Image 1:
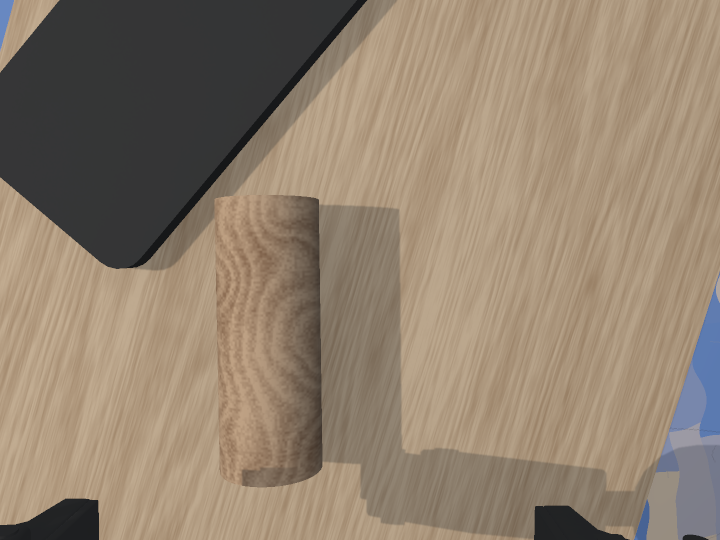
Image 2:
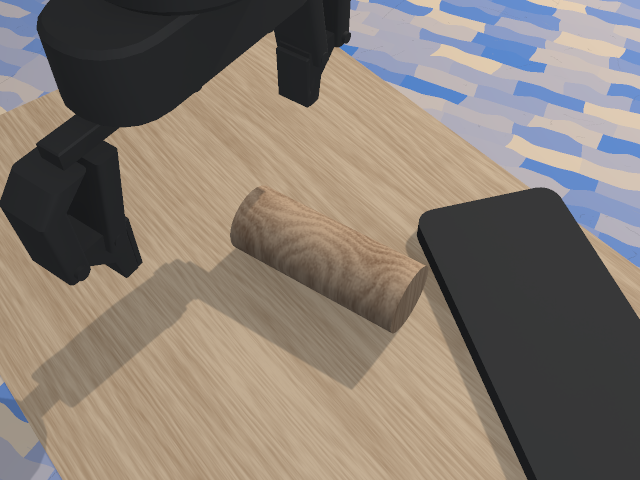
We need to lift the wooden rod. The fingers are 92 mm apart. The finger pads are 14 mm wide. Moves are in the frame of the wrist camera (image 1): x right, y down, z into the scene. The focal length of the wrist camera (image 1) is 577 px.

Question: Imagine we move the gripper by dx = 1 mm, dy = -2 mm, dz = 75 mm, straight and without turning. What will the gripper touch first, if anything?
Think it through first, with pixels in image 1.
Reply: Path of the gripper's tip: (315, 535) to (334, 428)
Height above the table: 56 mm to -18 mm
After 57 mm, a finger hits the table at (481, 426).
Answer: The table

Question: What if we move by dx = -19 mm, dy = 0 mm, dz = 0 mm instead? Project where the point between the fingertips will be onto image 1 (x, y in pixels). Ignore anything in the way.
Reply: (225, 535)
